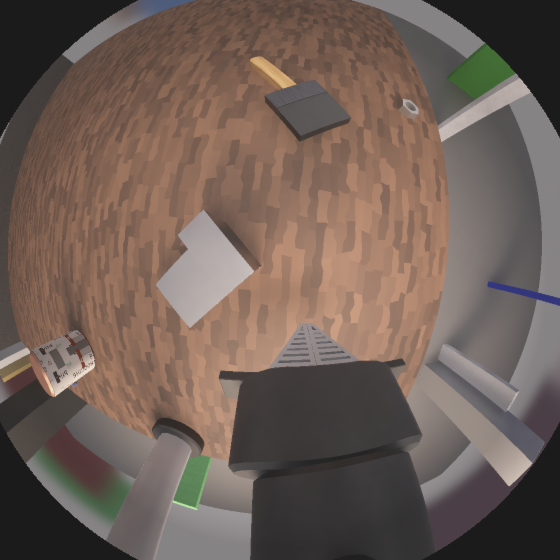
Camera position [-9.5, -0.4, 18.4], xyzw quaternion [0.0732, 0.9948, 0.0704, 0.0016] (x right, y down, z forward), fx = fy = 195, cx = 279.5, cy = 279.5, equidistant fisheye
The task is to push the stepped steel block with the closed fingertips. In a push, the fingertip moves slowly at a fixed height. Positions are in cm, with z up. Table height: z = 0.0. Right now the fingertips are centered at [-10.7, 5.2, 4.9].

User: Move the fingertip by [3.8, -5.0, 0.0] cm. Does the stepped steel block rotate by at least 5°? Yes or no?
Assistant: Yes
